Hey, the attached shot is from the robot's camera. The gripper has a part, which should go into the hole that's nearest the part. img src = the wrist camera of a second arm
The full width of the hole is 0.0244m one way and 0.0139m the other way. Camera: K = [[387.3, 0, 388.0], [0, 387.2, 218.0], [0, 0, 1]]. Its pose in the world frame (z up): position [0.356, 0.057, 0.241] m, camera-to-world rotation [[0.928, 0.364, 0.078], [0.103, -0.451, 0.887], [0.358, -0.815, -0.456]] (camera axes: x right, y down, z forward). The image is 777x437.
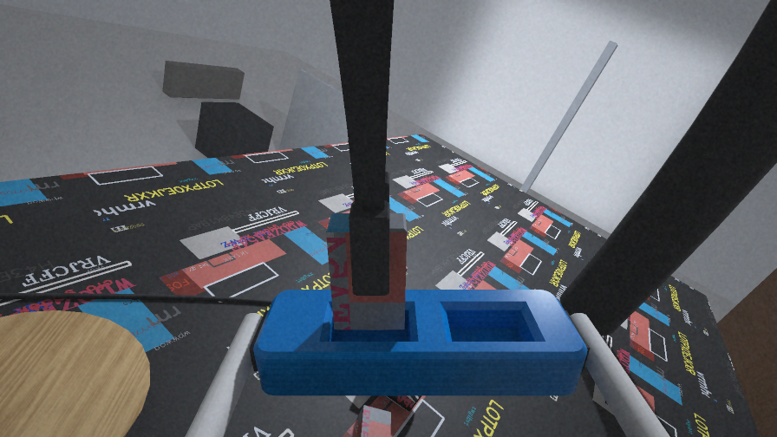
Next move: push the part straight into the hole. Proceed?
Yes. It's lined up and straight, so slide it straight in.
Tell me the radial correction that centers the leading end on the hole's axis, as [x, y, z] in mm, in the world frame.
[0.0, 0.0, 0.0]
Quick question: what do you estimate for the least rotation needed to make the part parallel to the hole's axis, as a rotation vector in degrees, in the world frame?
[0, 0, 0]
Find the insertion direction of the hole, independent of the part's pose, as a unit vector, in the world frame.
[0.36, 0.00, -0.93]
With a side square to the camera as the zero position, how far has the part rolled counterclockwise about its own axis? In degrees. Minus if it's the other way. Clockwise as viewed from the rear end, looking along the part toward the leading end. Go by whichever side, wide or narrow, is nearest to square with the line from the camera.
-4
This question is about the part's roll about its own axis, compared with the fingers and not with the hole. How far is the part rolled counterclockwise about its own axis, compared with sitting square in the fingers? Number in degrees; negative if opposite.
0
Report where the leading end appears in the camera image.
(370, 319)
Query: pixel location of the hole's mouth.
(370, 319)
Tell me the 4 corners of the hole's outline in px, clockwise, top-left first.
(333, 305), (408, 305), (411, 336), (327, 336)
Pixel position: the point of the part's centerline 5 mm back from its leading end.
(369, 306)
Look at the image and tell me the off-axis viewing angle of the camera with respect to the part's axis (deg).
48
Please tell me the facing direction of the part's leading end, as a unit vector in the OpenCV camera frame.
[0.00, 0.89, 0.45]
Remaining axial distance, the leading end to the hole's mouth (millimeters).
0.2 mm
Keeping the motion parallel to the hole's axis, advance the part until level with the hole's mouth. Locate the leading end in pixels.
(370, 319)
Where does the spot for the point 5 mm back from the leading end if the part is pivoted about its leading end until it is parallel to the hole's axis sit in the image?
(369, 306)
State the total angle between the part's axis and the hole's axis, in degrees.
0
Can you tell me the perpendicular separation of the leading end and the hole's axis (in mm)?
0.0
